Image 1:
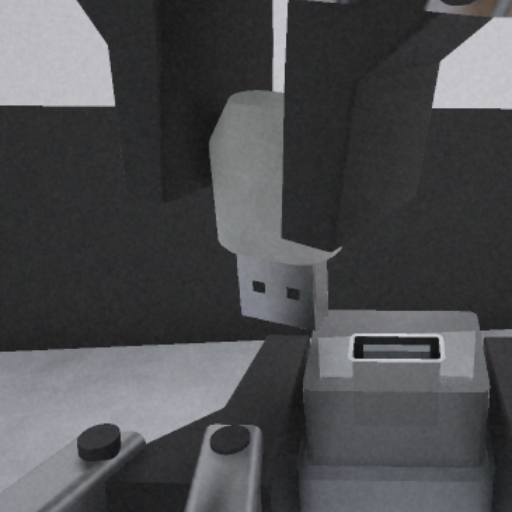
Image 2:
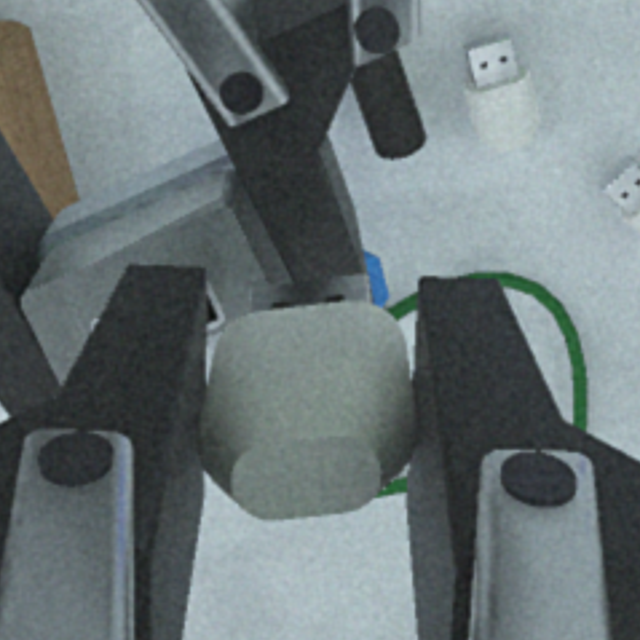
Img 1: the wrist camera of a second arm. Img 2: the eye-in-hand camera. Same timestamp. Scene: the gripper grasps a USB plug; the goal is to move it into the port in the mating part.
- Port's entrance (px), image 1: (396,347)
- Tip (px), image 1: (285,315)
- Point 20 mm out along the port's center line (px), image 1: (397,222)
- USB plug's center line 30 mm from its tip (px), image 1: (273,120)
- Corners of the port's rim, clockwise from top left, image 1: (354,336), (438,337), (440,359), (352,358)
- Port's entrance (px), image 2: (157,322)
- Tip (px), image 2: (311,300)
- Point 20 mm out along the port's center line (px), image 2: (127,417)
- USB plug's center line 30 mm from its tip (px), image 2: (306,458)
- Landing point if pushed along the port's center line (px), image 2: (312,289)
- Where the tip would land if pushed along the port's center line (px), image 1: (286,330)
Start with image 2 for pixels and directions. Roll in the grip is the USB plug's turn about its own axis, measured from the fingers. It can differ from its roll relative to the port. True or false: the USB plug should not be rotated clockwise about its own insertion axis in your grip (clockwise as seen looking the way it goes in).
False
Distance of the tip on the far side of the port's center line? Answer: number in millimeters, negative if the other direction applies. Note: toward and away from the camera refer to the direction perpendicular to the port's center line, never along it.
-6
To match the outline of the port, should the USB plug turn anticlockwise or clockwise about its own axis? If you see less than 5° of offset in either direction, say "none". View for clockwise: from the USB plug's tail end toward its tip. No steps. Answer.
Anticlockwise
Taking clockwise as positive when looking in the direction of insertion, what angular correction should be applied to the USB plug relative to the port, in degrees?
-17°
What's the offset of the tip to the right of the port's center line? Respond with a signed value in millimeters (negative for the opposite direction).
15
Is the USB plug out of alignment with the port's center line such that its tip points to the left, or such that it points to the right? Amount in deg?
0°
